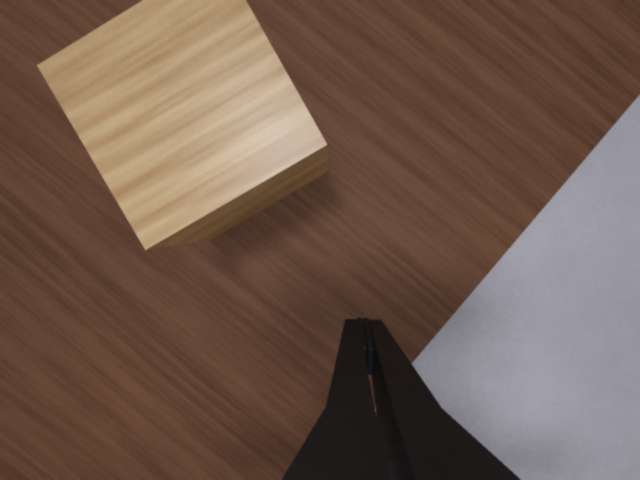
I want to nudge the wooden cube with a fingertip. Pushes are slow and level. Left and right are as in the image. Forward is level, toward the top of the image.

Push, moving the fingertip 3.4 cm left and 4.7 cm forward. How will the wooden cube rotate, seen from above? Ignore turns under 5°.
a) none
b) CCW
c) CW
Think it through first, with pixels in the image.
The push goes from (362, 329) to (243, 165).
In the image, it goes mostly up.
The center of mass is at (213, 130). Projected to the push's height, it's at (220, 135).
The push's line passes through the center of mass.
Pushing up, through the center of mass, slides it with almost no turn.
Answer: a
